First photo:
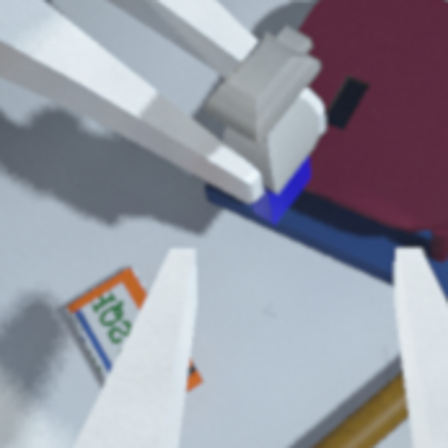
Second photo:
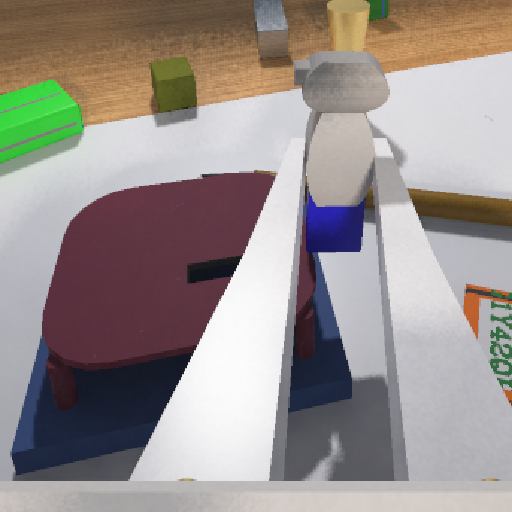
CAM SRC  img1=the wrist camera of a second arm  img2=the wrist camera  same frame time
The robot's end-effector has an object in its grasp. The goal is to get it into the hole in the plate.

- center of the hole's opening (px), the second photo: (217, 268)
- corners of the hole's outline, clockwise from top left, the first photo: (348, 76), (369, 84), (343, 130), (321, 120)

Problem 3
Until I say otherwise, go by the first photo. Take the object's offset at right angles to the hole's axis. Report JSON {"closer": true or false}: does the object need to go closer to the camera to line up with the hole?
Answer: {"closer": false}
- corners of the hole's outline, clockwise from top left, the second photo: (188, 265), (245, 255), (247, 272), (188, 283)

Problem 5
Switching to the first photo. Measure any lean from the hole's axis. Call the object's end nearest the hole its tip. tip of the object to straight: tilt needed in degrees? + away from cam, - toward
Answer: -4°

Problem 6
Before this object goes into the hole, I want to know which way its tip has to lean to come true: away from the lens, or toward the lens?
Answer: Toward the lens
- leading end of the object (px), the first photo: (283, 195)

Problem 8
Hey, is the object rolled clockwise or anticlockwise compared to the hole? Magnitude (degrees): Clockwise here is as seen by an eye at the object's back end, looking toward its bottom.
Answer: 8 deg clockwise
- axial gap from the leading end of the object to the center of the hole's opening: 2.4 mm
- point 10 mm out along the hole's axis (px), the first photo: (344, 80)

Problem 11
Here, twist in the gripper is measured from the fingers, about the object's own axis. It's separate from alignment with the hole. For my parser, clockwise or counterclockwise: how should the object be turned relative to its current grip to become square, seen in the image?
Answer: clockwise

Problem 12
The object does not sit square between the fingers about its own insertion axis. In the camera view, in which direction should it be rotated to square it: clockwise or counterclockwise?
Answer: Clockwise
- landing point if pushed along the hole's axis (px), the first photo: (284, 200)
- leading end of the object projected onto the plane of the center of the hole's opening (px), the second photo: (332, 251)
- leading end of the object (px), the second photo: (332, 244)
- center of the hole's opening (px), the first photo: (345, 102)

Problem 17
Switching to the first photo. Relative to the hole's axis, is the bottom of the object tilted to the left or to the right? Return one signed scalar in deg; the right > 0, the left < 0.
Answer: 1

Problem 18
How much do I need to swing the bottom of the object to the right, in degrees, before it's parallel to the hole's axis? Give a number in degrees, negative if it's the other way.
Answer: -1
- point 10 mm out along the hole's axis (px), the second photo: (214, 239)
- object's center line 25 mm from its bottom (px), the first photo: (274, 147)

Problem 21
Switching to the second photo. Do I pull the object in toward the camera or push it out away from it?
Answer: Pull it in toward the camera, 2.2 mm.
